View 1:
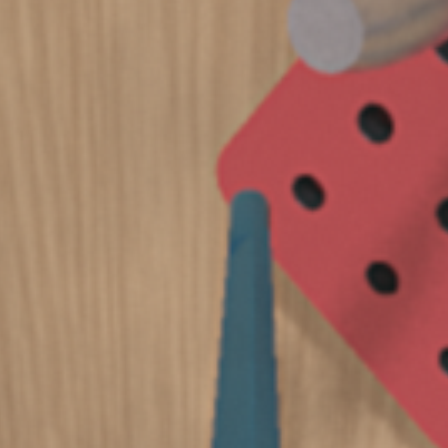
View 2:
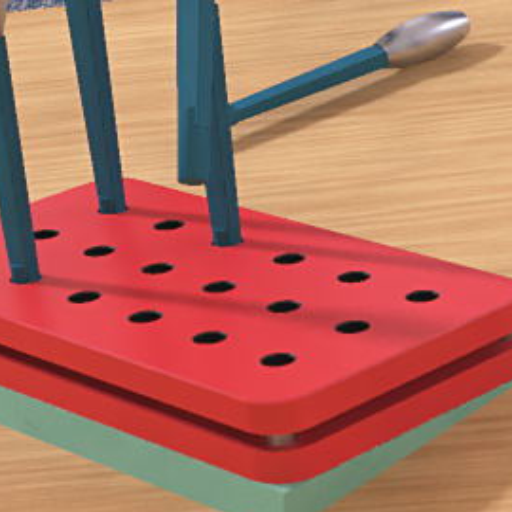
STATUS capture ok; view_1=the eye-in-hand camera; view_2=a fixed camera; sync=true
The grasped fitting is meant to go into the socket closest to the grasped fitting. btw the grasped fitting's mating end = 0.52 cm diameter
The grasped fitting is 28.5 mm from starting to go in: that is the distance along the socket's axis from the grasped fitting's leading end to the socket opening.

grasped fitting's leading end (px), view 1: (249, 206)
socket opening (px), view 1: (375, 123)
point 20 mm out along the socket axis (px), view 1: (301, 177)
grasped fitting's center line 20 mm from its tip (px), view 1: (247, 290)
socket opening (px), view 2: (209, 337)
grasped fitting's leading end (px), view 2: (192, 181)
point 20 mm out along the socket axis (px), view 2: (195, 226)
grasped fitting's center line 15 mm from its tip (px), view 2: (194, 92)
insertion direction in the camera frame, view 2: [0.06, 0.89, 0.46]
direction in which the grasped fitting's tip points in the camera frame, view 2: [0.00, 1.00, -0.09]
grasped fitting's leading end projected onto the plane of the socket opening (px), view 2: (213, 343)
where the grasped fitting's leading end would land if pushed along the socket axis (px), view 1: (359, 127)
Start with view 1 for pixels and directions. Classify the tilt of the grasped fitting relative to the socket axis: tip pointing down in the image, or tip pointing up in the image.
up
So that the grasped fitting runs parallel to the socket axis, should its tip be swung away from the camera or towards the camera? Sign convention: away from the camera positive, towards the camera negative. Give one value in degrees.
-25
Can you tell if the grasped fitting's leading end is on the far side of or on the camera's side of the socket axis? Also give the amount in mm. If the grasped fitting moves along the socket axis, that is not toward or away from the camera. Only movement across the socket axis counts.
2.6 mm to the far side
